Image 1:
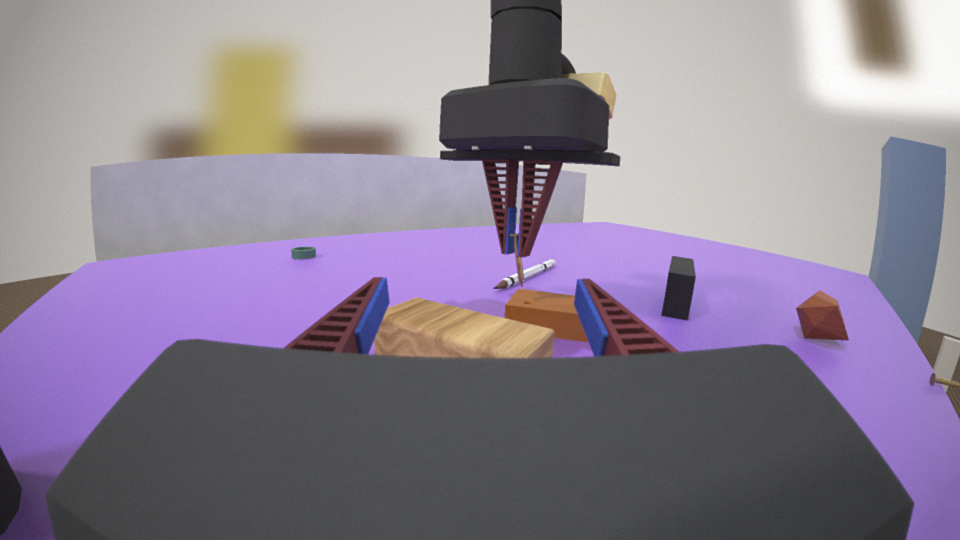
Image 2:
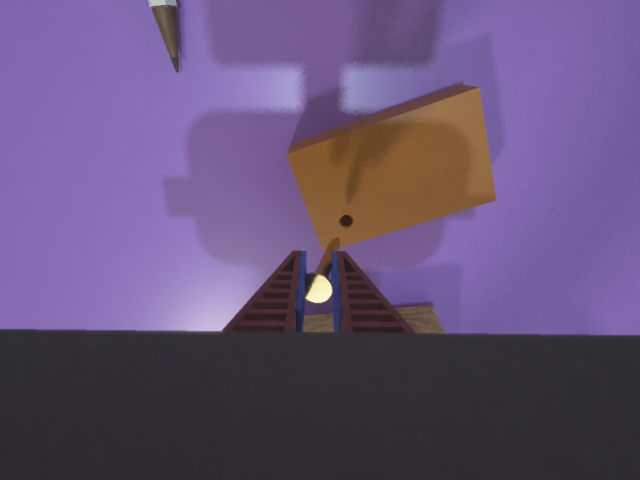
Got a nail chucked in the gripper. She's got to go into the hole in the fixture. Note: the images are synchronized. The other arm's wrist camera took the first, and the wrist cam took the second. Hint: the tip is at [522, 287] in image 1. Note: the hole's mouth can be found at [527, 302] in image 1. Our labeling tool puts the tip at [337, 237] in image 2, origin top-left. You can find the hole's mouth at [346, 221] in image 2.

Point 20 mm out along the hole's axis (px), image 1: [529, 270]
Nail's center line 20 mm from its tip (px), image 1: [518, 254]
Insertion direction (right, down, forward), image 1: [-0.05, 0.97, 0.23]
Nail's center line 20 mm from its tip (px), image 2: [325, 265]
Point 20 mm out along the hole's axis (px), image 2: [350, 246]
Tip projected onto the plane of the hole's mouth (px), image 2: [336, 226]
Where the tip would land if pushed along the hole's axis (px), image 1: [520, 302]

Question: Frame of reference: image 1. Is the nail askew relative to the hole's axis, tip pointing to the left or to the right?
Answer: Right

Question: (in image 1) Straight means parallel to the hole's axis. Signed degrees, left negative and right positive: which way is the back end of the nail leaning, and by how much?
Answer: -11°

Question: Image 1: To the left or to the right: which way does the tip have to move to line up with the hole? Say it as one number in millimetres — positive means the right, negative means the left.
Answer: 4

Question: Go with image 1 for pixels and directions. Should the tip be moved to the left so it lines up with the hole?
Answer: No

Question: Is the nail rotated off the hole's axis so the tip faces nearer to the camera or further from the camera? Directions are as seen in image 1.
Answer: Nearer

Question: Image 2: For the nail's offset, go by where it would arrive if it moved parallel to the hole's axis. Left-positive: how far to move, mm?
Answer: -4 mm
